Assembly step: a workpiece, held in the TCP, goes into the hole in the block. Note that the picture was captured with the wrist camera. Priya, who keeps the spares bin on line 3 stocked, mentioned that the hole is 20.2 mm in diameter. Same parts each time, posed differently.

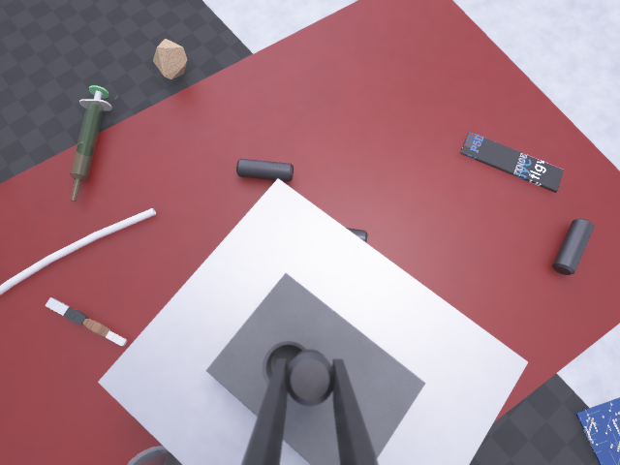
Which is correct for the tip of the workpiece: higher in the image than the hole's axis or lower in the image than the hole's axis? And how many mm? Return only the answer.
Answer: 0.2 mm lower
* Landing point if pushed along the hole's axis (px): (310, 368)
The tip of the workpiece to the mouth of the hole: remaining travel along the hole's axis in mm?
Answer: Hard to tell when looking along the axis: probably 0 to 10 mm. A side view would settle it.

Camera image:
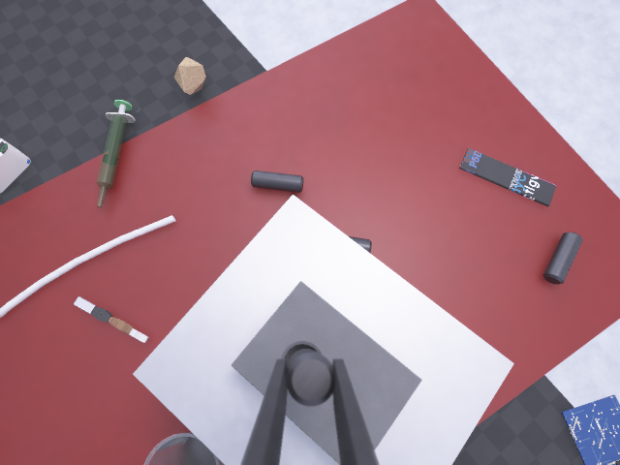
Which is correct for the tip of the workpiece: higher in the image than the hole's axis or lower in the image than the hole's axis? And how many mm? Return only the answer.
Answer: 0.1 mm higher
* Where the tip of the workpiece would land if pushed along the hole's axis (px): (306, 364)
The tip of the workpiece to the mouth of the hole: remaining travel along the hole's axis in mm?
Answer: Hard to tell when looking along the axis: probably 16 to 37 mm. A side view would settle it.

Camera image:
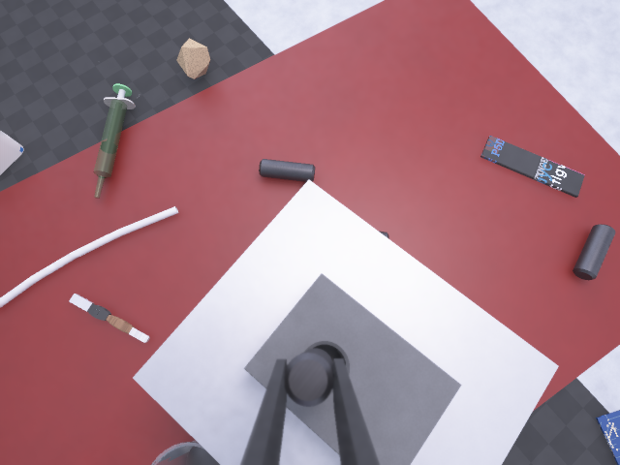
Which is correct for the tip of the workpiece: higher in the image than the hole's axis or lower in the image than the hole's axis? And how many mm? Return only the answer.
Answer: 0.2 mm higher
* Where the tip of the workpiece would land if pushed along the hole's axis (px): (315, 366)
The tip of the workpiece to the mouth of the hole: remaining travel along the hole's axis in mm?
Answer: Hard to tell when looking along the axis: probably 0 to 12 mm. A side view would settle it.

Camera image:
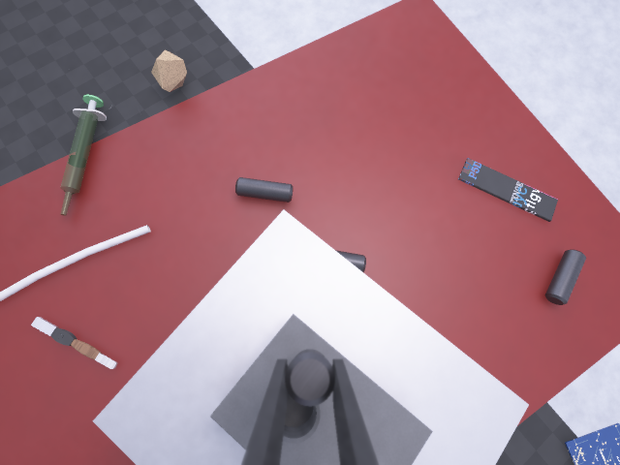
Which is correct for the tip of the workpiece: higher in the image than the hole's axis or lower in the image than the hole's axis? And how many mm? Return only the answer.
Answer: 19.6 mm higher
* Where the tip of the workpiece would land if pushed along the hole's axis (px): (309, 367)
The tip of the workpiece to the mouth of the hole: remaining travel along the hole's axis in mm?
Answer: Hard to tell when looking along the axis: probably 0 to 13 mm. A side view would settle it.
